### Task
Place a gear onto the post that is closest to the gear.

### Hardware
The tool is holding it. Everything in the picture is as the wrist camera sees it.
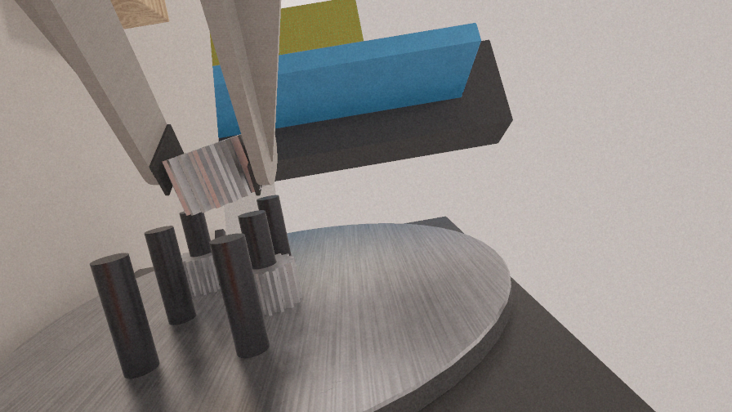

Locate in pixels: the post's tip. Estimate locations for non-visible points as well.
[227, 238]

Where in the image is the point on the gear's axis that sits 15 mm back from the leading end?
[209, 157]

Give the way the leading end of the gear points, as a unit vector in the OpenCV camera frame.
[0.32, 0.92, 0.25]

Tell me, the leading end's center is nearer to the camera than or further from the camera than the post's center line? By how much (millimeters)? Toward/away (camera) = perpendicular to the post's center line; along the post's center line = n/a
Further, 0.8 mm

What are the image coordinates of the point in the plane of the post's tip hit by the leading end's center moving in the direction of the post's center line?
[235, 235]

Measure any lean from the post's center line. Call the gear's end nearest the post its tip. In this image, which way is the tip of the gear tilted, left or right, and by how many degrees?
Right, 10 degrees

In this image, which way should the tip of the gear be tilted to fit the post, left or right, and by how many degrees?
Left, 10 degrees

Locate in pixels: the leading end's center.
[227, 198]

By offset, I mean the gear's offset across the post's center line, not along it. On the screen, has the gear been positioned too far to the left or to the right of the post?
It has been positioned too far to the right.

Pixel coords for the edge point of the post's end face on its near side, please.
[227, 242]

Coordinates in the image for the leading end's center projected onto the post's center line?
[218, 200]
